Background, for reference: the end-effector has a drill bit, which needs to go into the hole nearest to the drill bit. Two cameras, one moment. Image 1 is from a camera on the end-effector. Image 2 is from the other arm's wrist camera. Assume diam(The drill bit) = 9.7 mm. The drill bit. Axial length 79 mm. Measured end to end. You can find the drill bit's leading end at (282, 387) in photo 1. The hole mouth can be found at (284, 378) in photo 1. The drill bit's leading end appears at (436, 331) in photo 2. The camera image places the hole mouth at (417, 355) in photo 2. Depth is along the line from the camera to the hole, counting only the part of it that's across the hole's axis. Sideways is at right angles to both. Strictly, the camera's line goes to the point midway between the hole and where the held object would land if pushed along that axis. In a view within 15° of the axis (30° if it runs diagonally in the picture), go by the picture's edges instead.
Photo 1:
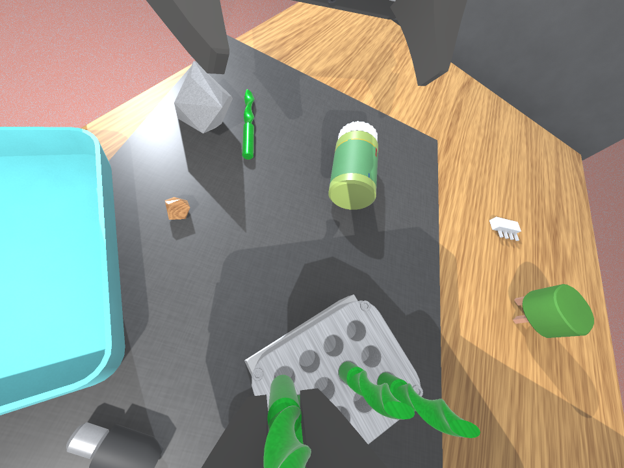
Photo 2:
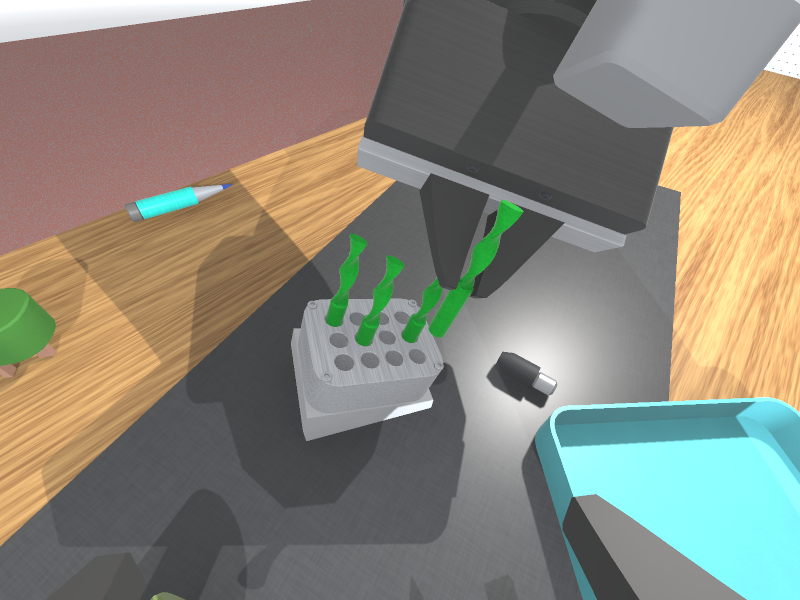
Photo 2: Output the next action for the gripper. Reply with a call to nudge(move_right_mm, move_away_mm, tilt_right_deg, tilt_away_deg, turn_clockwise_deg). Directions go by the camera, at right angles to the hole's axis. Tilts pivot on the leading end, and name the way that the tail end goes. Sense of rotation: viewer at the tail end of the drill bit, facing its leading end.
nudge(-1.9, 0.9, 0, 0, 0)
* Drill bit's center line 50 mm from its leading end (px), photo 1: (286, 440)
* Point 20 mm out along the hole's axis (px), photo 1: (285, 388)
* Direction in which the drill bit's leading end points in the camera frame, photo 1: [-0.10, 0.32, 0.94]
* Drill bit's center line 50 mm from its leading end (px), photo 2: (478, 261)
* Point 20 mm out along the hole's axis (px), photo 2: (430, 334)
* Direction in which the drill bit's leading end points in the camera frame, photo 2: [-0.31, 0.68, 0.66]
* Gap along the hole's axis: 25 mm
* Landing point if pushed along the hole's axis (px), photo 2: (419, 358)
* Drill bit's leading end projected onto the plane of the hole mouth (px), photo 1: (281, 375)
